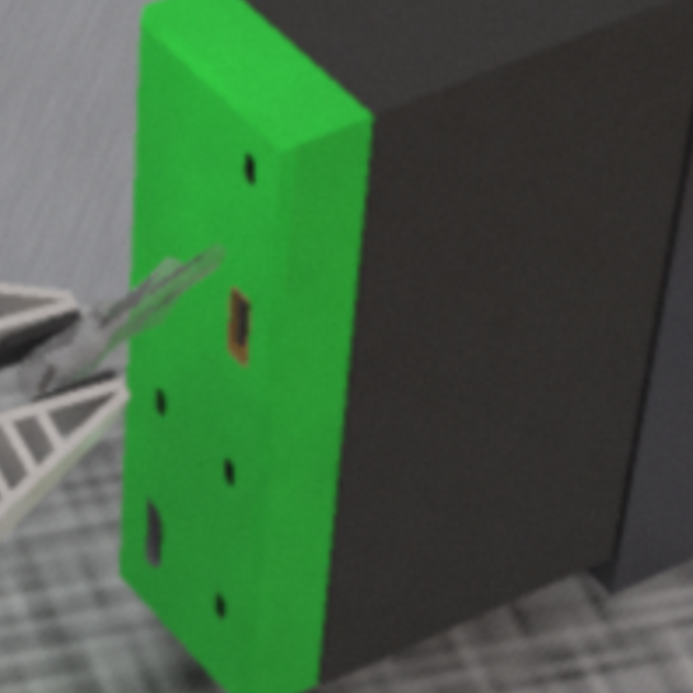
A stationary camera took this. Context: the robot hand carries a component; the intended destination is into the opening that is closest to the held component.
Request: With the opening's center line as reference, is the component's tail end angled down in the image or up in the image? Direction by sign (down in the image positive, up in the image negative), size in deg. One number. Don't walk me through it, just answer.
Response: 9
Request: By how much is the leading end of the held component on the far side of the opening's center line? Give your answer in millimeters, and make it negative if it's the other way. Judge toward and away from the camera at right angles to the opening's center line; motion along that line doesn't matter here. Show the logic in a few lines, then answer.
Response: Tip at x=217, y=255, opening at x=249, y=168
Gap along the axis ≈ 9.8 mm
Pushed straight in, it lands at x=268, y=234
Its miss has a component of 3.8 px away from the camera
Scale that way ≈ 3.09 px/mm
Offset = 3.8 / 3.09 = 1.2 mm
=> 1.2
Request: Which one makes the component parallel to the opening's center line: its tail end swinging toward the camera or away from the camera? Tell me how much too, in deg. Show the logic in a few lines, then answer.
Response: If it were straight, the component would be seen about 62° from end-on
It's seen about 43° from end-on
Its tail end leans 62 - 43 = 19° toward the camera, so its tip points away from the camera
=> away, 19°
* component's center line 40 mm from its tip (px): x=64, y=360
